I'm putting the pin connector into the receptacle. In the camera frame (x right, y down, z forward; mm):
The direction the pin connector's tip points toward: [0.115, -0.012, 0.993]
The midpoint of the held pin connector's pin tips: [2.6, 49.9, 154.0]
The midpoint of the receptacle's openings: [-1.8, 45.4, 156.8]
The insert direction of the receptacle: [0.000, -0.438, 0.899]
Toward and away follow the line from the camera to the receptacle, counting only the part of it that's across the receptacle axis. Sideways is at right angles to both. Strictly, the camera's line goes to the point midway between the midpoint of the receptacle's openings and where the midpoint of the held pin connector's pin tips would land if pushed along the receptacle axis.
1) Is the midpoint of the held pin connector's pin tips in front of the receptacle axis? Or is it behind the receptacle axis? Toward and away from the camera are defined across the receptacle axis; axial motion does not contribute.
Behind

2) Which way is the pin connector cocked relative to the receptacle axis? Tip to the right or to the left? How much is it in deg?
6.5° right

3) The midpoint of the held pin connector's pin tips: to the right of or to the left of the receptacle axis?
Right

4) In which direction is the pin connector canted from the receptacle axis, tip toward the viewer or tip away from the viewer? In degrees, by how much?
25.3° away
